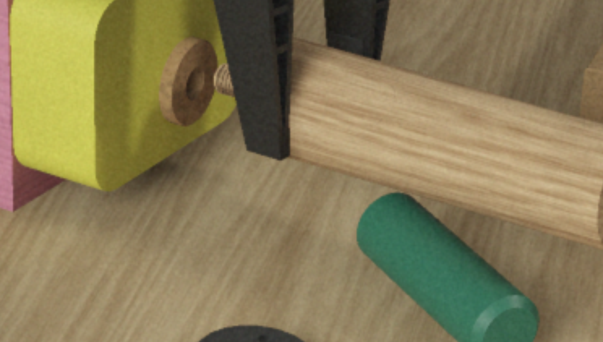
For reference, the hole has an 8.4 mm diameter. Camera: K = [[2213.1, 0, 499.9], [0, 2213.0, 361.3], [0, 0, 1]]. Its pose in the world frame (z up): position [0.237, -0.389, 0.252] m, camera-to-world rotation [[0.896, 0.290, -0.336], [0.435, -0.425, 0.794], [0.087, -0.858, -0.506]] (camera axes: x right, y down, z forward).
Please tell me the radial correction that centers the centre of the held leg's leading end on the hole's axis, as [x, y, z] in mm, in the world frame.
[0.0, -4.1, -1.5]
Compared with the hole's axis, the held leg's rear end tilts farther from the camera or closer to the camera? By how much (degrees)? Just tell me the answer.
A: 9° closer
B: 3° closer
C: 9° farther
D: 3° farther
A
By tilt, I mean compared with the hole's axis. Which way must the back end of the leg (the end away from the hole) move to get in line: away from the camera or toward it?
Away from the camera
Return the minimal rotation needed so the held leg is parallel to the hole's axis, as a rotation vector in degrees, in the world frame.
[0, 4, 8]
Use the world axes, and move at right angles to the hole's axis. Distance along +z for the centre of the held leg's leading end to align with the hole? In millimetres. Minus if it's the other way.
-1.5
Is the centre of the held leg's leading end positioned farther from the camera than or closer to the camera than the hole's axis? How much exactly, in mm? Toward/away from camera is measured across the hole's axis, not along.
Farther, 2.9 mm
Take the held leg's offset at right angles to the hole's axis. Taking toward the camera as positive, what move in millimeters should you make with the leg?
2.9 mm
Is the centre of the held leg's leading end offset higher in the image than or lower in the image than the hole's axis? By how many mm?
Higher, 3.2 mm
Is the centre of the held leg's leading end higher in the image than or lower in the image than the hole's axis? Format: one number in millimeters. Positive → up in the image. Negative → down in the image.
+3.2
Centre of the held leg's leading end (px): [223, 78]
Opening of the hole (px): [195, 83]
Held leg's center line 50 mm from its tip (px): [386, 124]
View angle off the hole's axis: 61°
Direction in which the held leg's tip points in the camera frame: [-0.83, -0.28, 0.48]
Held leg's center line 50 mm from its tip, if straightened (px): [401, 129]
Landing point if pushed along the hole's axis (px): [204, 72]
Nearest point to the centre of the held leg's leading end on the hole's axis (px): [214, 89]
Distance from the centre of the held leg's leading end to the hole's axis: 4.4 mm
